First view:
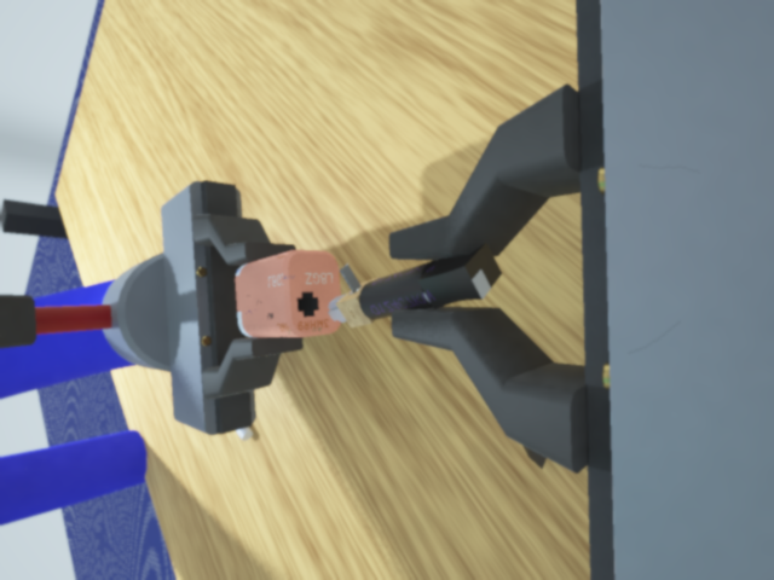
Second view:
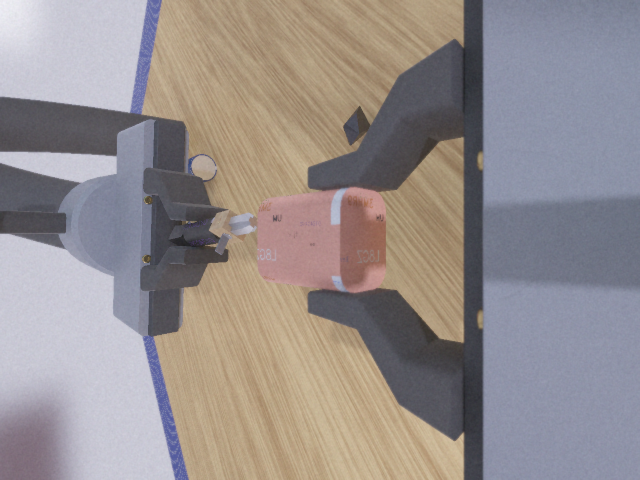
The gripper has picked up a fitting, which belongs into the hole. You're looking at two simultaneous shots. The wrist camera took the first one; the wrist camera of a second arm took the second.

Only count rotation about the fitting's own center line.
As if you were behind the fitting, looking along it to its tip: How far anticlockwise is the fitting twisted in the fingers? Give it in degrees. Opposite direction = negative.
+30

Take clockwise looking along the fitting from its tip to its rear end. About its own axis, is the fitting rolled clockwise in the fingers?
Yes

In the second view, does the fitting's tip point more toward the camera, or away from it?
Toward

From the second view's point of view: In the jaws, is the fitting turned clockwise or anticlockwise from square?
Clockwise

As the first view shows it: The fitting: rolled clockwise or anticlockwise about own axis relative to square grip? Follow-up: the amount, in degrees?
Anticlockwise, 30°
